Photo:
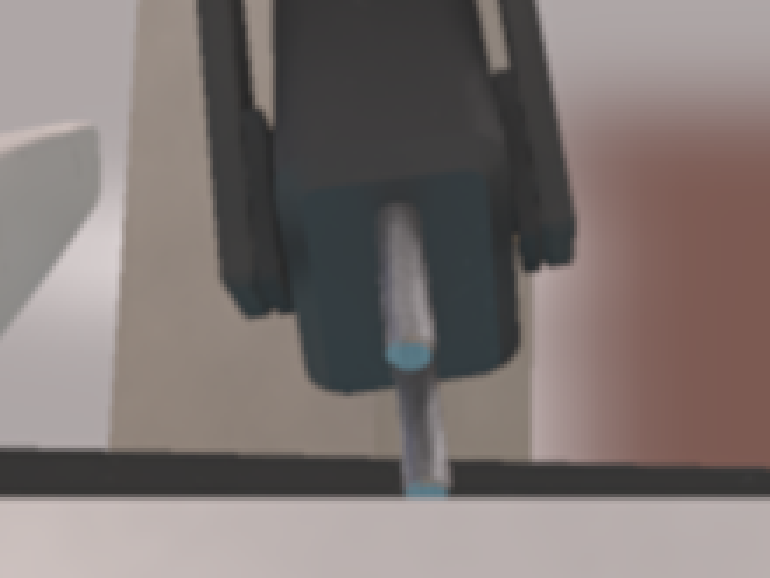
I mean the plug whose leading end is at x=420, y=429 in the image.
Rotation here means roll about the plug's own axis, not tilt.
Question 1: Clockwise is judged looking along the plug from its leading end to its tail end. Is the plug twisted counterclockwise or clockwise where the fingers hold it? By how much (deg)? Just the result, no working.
clockwise, 3 deg
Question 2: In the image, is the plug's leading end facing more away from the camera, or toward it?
toward
